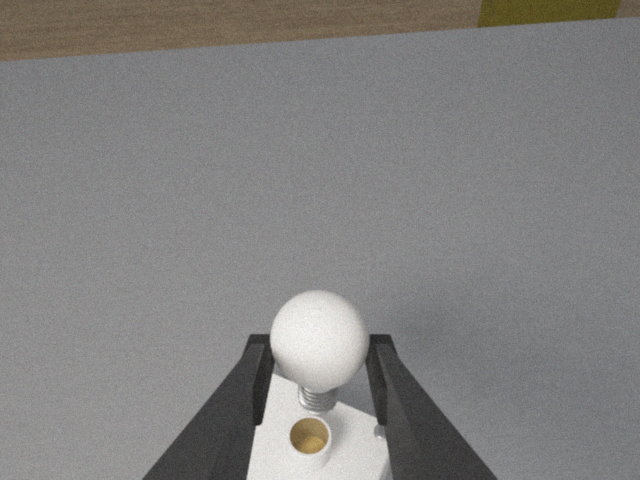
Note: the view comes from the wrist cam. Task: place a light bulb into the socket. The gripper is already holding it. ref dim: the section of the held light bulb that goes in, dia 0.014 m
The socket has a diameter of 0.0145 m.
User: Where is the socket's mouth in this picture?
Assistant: (309, 435)
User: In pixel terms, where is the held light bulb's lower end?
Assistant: (318, 398)
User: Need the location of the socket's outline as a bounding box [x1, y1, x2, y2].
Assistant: [289, 417, 328, 454]
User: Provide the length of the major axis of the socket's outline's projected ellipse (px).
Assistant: 39
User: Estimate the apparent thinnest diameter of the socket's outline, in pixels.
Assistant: 37
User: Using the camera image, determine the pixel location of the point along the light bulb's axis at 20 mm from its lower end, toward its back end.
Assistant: (319, 362)
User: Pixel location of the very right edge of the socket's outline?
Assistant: (328, 435)
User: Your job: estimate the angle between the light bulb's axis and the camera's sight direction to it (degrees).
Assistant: 33
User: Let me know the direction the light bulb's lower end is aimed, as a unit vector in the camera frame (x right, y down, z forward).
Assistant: [-0.02, 0.75, 0.66]
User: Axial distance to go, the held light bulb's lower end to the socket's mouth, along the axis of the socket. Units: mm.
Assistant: 21.9 mm
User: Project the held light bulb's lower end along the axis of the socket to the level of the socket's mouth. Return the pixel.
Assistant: (317, 430)
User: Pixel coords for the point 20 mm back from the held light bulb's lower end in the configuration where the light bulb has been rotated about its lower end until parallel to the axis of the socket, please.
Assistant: (318, 364)
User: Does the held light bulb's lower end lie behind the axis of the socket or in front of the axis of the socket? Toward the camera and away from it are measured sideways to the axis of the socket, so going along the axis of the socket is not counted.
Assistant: behind
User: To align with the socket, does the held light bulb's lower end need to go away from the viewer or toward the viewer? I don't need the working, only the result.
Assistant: toward
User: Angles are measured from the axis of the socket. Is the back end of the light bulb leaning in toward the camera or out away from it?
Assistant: away
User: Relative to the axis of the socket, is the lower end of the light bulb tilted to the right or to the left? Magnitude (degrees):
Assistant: 1° left
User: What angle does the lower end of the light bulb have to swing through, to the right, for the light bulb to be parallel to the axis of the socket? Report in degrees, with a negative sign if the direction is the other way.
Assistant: +1
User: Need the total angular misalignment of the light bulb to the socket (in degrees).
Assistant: 2
